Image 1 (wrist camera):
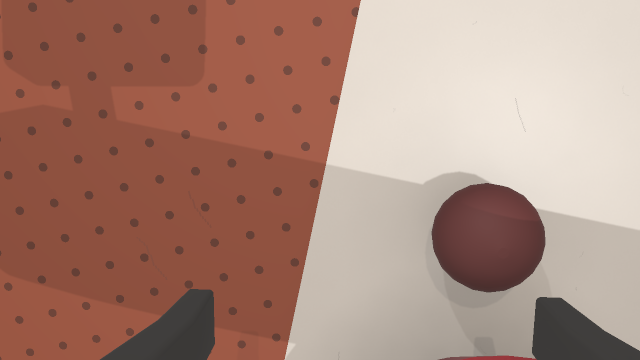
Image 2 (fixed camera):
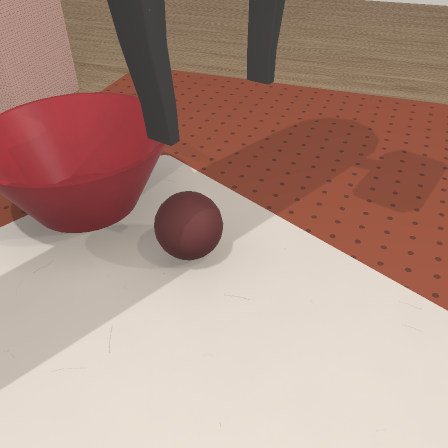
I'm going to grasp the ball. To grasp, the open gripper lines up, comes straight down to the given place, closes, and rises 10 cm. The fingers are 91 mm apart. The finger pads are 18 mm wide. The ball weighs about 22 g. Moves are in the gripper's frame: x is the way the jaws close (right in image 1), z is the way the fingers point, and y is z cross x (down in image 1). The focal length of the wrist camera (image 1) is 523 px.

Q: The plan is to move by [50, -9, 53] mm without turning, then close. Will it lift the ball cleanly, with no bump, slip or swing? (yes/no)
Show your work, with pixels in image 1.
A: Open fingertips: [376, 241] and [618, 246]
Their height above the table: 24 mm
Way in: clear.
The fingers overlap it by 18 mm from their tips.
Width at the pads: 39 mm
Once gripped, the pads press on it about 10° from head-on.
Weight: about 22 g
Center of mass: [486, 237], 2 mm horizontally from the middle of where it's gripped
The pads can hold that.
Answer: yes

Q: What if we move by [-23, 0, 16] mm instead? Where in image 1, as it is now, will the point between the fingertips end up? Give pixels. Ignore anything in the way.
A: [297, 298]
